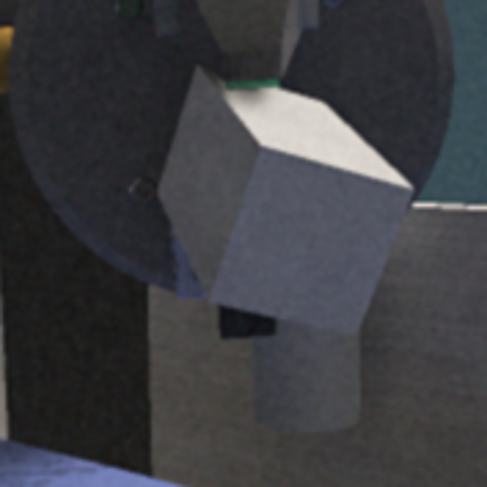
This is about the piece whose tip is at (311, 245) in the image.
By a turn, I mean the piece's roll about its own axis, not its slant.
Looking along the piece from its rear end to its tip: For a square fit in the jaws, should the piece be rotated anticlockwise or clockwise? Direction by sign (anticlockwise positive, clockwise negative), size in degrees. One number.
-21
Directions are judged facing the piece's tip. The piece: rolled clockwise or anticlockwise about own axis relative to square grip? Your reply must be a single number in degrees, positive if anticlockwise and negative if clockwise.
-21
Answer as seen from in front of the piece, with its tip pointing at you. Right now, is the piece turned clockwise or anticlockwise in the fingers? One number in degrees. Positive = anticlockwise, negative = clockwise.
-21
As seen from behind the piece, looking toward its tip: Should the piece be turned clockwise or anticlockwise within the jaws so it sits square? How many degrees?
21° clockwise
